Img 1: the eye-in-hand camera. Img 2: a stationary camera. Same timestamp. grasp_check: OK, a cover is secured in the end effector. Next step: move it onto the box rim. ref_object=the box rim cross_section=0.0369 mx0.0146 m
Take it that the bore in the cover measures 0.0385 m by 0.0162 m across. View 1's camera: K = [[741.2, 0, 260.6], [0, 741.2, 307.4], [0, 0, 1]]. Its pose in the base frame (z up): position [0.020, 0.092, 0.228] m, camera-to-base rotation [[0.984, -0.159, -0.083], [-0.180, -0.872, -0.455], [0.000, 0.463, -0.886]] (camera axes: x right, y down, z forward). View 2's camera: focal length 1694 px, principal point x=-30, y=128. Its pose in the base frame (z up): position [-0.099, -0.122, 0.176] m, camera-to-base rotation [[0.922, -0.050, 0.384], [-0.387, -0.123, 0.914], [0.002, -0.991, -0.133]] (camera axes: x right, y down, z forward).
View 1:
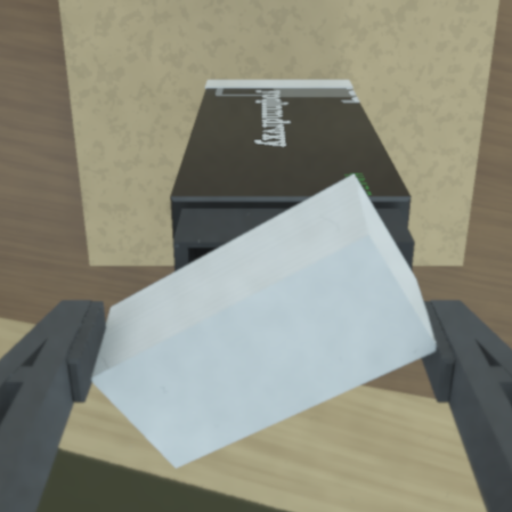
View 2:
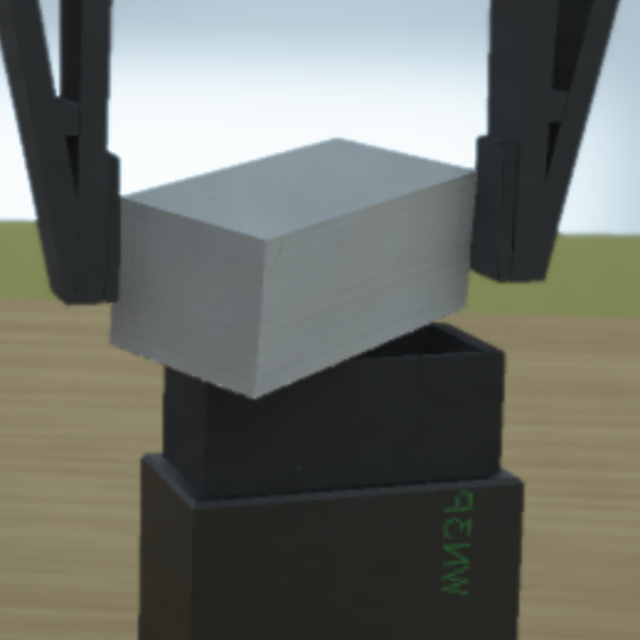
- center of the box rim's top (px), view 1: x=293, y=285
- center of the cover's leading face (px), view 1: x=261, y=292
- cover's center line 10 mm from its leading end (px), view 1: x=261, y=330
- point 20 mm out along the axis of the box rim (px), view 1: x=298, y=350
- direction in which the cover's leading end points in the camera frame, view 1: [0.00, -0.56, 0.83]
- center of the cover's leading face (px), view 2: x=294, y=327
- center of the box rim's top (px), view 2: x=332, y=344
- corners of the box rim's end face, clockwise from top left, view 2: x=164, y=337, x=445, y=322, x=506, y=352, x=206, y=370
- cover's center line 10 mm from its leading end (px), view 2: x=300, y=246
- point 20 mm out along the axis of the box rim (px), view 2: x=337, y=177
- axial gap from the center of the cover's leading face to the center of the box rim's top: 2.4 mm
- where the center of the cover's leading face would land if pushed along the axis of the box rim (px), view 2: x=293, y=347
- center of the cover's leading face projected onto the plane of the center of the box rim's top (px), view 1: x=261, y=285
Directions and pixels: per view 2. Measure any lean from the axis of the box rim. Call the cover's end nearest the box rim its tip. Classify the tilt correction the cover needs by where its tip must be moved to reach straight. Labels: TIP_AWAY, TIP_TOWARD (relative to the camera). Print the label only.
TIP_TOWARD
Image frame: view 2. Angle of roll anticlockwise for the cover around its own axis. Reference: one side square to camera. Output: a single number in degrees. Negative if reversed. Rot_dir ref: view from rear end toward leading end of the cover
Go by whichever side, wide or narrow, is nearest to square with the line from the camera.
-34
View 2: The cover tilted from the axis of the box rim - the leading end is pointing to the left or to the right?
left
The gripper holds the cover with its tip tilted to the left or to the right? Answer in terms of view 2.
The tip is tilted to the left.
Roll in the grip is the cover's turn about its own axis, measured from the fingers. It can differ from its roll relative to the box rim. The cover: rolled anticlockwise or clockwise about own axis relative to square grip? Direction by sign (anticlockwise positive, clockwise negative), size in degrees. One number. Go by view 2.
32
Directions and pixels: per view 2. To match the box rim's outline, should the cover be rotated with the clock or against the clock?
with
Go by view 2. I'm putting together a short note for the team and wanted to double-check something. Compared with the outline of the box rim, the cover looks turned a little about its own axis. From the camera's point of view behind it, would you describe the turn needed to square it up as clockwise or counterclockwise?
Clockwise
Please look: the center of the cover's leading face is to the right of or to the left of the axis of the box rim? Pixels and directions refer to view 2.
left
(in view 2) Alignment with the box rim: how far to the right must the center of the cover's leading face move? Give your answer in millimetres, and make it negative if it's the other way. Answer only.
4.5
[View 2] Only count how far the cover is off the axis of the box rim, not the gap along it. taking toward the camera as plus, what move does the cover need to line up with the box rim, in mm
-2.1 mm
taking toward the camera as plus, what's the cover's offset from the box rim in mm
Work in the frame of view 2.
+2.1 mm
